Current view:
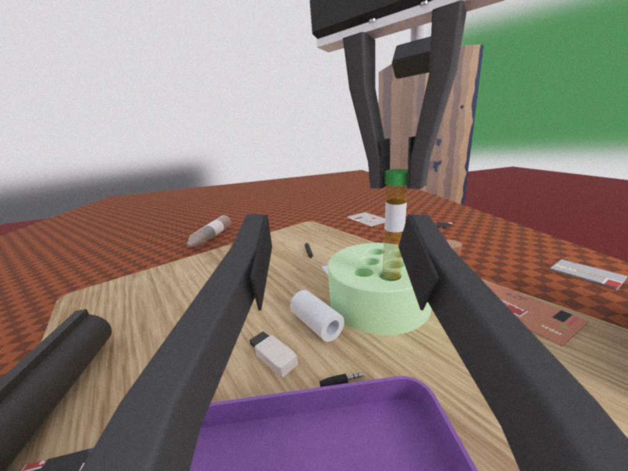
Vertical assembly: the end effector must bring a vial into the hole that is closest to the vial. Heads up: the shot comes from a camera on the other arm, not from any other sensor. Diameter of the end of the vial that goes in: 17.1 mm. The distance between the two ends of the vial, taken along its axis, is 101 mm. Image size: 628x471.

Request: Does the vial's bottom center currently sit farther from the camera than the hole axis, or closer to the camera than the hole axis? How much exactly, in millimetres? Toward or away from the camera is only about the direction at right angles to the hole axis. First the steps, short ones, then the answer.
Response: Bottom at (391, 275), hole at (389, 275)
Gap along the axis ≈ 0.6 mm
Pushed straight in, it lands at (391, 275)
Its miss has a component of 0.7 px closer to the camera
Scale that way ≈ 0.51 px/mm
Offset = 0.7 / 0.51 = 1.4 mm
Final answer: Closer, 1.4 mm

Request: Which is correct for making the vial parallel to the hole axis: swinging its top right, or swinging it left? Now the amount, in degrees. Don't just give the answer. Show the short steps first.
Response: Bottom at (391, 275)
50 mm back along its center line: (394, 228)
If it were straight, that would be at (392, 227)
The difference has a component of 1.8 px right
At about 1.15 px/mm, that's 1.8 / 1.15 = 1.6 mm
Its top leans asin(1.6 / 50) = 2° that way, so its bottom points left
Final answer: Left, 2°
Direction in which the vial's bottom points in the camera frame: [0.07, 0.91, 0.41]
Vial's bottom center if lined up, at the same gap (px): (389, 274)
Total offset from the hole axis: 2.1 mm
